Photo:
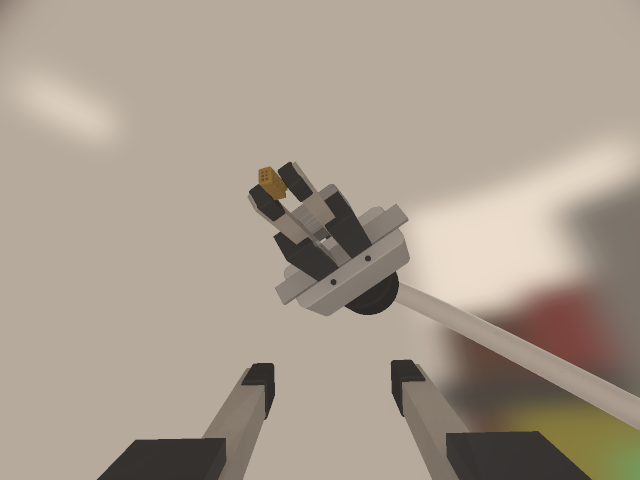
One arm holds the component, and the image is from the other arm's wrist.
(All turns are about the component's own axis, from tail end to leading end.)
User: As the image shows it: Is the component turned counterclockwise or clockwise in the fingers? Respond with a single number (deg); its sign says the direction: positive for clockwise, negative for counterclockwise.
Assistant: 26
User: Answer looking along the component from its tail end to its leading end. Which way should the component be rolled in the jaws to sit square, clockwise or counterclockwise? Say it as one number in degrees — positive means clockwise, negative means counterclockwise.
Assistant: 26
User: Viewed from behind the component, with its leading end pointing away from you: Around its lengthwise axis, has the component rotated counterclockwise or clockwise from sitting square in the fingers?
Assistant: Counterclockwise
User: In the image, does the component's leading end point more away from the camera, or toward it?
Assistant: Toward
